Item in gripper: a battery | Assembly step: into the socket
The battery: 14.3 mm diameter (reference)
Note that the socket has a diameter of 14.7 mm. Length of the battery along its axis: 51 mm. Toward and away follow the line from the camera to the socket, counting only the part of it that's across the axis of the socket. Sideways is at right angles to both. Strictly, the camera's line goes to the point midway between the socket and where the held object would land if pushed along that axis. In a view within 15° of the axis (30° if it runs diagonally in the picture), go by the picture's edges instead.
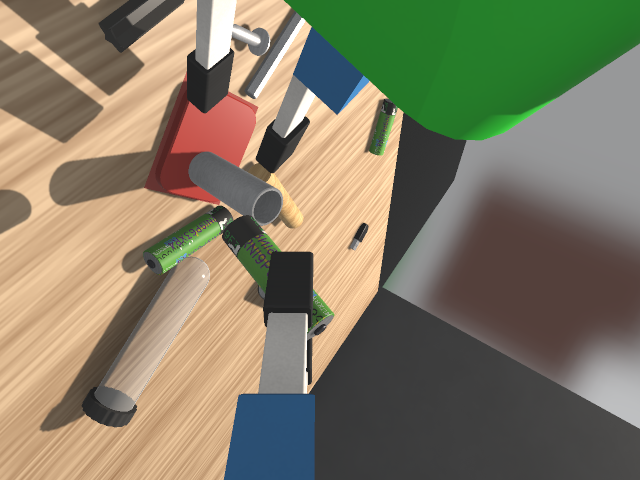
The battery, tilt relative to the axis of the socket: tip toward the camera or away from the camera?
Toward
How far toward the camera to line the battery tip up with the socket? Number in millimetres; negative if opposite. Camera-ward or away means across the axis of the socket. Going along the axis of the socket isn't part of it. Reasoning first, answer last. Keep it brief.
Tip at [237, 228], socket at [268, 207]
Gap along the axis ≈ 4.0 mm
Pushed straight in, it lands at [231, 223]
Its miss has a component of 21.1 px toward the camera
Scale that way ≈ 1.77 px/mm
Offset = 21.1 / 1.77 = 11.9 mm
Answer: -11.9
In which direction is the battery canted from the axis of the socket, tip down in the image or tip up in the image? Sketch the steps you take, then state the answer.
Tip at [237, 228]
50 mm back along its center line: [319, 328]
If it were straight, that would be at [331, 293]
The difference has a component of 39.2 px down in the image
At about 3.05 px/mm, that's 39.2 / 3.05 = 12.9 mm
Its rear end leans asin(12.9 / 50) = 15° that way, so its tip points up in the image
Answer: Up
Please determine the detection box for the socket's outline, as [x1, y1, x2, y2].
[253, 190, 281, 223]
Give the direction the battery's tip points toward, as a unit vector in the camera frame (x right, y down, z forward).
[-0.63, -0.70, 0.34]
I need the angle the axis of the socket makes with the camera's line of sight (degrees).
47°
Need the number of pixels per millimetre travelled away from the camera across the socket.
1.7
